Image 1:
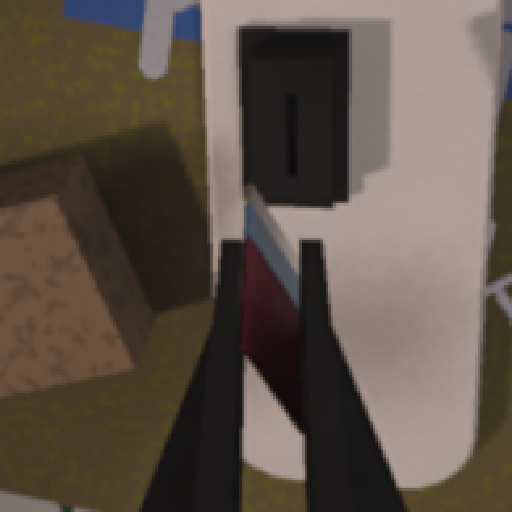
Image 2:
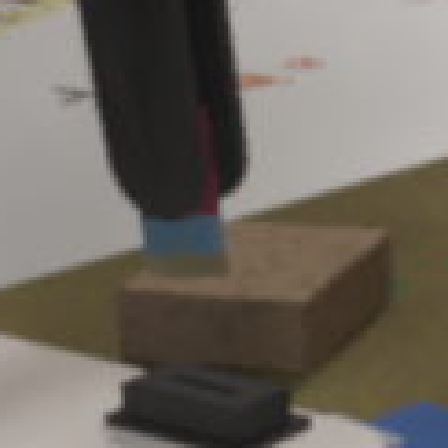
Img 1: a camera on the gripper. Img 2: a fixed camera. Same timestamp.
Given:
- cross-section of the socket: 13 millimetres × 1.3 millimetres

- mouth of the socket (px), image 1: [291, 137]
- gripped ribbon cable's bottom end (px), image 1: [273, 222]
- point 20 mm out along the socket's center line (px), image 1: [280, 223]
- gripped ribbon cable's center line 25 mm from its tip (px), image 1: [272, 375]
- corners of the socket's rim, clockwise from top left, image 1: [286, 96], [296, 96], [297, 177], [287, 176]
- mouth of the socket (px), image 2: [204, 384]
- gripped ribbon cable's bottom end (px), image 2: [189, 277]
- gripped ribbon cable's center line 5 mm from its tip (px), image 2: [184, 246]
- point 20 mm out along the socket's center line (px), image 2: [194, 258]
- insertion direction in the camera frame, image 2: [0.08, 0.96, 0.26]
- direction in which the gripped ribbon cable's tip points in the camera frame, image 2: [0.14, 0.94, 0.31]
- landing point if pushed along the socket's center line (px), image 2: [197, 378]
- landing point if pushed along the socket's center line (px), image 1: [283, 153]

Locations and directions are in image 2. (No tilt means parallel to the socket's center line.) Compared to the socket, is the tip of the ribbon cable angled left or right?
Right.

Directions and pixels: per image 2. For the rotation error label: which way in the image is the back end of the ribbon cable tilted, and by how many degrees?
Left, 3.9°

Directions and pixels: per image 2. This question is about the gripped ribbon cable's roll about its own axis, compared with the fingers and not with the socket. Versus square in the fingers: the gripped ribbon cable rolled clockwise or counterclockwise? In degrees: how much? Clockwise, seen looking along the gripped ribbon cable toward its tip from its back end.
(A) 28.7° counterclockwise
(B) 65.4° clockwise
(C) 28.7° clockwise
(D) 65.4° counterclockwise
A

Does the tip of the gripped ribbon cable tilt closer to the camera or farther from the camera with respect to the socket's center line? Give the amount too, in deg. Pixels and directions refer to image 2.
farther, 3.1°

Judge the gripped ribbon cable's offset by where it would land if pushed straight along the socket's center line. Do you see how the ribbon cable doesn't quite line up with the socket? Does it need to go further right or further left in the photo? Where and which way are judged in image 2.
It needs to go further right.

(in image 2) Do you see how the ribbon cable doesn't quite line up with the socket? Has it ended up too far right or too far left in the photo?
It's ended up too far left.

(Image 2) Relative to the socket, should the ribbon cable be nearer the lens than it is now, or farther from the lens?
Nearer

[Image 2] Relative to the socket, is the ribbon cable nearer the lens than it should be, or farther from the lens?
Farther

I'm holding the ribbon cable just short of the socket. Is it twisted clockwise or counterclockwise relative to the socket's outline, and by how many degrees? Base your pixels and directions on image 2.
Counterclockwise, 28.0 degrees.

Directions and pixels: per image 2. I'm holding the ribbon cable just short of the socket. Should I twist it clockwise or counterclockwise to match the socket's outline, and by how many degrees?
Clockwise, 28.0 degrees.

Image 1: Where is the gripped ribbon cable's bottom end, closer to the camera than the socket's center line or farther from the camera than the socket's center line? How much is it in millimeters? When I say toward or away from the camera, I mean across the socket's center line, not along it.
farther, 3 mm

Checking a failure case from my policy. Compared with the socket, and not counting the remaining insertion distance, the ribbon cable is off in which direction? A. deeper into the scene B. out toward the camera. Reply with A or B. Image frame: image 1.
A
